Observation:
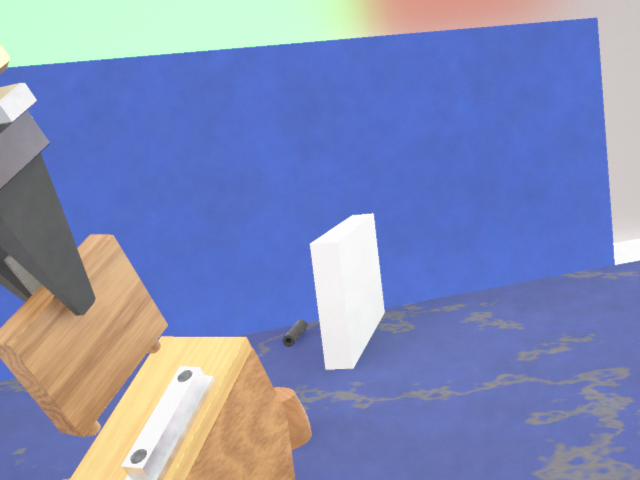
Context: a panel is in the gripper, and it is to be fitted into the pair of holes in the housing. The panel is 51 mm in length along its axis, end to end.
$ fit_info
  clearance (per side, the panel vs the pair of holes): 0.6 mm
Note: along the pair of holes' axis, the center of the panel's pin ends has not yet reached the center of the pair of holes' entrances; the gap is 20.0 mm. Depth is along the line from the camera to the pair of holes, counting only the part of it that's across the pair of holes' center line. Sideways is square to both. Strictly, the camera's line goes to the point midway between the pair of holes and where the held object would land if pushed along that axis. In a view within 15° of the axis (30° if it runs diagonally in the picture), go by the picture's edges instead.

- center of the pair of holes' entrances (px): (162, 413)
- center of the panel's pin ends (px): (126, 388)
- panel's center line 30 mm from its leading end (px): (85, 330)
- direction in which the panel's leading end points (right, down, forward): [0.31, 0.77, 0.56]
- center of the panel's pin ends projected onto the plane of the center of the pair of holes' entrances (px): (149, 423)
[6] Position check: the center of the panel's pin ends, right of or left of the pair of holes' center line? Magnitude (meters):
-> left, 0.0058 m
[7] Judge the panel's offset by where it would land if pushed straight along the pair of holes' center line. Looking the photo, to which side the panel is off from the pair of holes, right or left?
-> Left
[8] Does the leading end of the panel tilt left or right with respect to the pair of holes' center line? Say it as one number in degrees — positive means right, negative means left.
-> 0.8
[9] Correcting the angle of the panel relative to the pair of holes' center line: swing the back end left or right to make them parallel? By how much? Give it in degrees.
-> right, 0.8°
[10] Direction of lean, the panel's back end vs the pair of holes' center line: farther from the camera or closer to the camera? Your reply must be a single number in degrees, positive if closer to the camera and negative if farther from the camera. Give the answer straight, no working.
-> 0.5
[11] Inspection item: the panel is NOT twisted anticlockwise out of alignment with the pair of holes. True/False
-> True
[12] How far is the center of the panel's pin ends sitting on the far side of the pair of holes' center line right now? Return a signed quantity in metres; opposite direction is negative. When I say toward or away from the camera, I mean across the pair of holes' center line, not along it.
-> -0.0005
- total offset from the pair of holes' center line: 0.0058 m
